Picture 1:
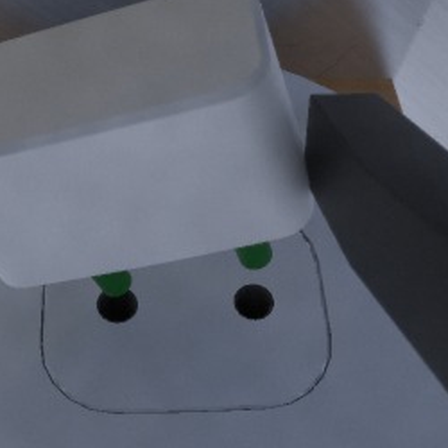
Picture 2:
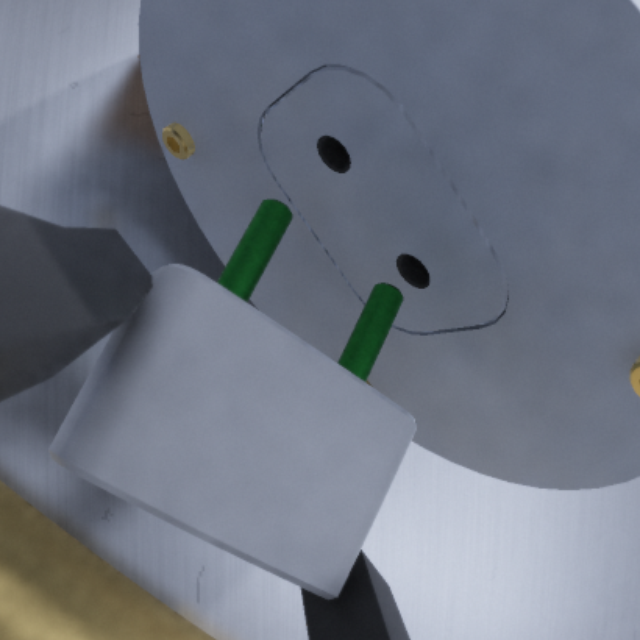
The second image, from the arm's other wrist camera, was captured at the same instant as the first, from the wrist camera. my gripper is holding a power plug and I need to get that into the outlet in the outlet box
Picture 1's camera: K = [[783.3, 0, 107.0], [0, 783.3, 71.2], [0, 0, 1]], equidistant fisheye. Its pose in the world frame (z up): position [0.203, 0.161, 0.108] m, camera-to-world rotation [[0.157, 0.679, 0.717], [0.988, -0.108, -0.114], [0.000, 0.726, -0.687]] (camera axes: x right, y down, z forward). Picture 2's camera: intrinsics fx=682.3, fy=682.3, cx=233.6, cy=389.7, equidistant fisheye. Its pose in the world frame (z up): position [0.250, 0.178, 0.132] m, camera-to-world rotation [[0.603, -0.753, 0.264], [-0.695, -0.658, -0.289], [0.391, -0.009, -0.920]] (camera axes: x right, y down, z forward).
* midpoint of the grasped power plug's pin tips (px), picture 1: (186, 271)
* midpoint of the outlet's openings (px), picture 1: (186, 303)
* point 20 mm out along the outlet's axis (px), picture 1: (200, 227)
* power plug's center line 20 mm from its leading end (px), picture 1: (135, 188)
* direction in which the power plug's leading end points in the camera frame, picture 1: [0.36, 0.65, 0.67]
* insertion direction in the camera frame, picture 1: [0.00, 0.69, 0.73]
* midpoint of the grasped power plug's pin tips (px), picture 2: (336, 249)
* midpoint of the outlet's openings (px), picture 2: (374, 213)
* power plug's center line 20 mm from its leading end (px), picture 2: (268, 385)
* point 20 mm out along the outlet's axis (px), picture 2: (271, 301)
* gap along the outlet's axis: 8 mm
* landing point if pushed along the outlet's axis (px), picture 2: (372, 218)
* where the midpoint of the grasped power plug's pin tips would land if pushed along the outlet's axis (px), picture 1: (181, 297)
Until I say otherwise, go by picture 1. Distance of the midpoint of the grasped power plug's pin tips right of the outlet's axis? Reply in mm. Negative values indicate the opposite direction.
-1
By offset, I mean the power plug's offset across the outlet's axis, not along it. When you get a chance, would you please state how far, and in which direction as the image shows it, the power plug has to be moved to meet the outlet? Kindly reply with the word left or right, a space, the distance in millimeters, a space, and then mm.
right 1 mm
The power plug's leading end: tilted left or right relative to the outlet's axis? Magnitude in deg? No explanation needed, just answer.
21 degrees right
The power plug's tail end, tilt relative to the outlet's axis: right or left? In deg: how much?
21 degrees left
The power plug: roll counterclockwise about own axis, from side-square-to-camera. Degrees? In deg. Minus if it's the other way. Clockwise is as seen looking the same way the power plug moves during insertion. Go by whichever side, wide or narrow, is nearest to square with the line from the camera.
-24
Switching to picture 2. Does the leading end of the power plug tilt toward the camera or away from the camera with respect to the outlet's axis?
toward
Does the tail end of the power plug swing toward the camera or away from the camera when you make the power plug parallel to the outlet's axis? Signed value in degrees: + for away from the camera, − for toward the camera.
-5
